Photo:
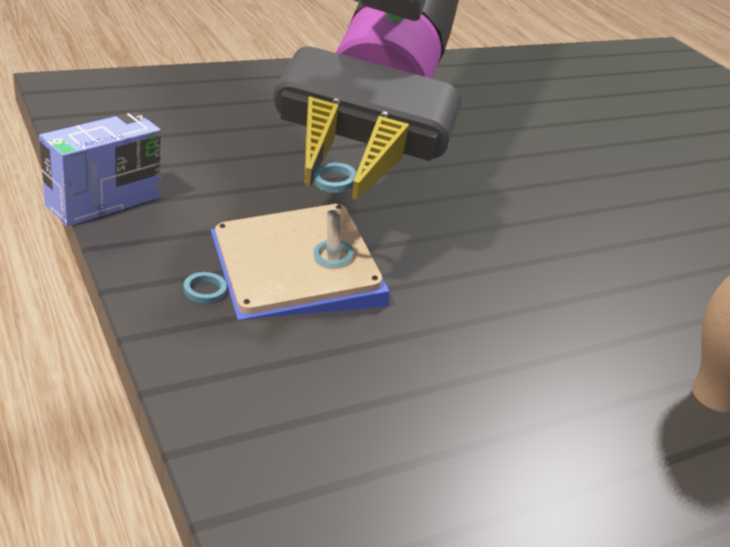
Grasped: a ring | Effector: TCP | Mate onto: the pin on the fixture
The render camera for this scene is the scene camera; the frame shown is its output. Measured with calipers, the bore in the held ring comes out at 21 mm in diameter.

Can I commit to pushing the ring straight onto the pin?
Yes. It's lined up and straight, so push it straight on.
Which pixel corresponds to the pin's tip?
(333, 213)
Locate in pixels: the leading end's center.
(335, 180)
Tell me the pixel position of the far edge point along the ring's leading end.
(335, 169)
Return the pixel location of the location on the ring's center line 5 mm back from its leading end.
(335, 174)
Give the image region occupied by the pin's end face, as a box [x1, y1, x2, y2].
[326, 209, 340, 217]
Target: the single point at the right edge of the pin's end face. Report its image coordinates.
(340, 213)
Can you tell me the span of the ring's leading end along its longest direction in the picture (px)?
43
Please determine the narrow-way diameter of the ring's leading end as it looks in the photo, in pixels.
23
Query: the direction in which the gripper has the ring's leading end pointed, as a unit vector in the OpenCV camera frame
[-0.02, 0.78, 0.62]
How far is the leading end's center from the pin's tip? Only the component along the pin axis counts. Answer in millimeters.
26.0 mm
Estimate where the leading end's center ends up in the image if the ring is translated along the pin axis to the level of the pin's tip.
(335, 213)
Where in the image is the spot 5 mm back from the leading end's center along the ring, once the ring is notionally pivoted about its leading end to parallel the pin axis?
(335, 174)
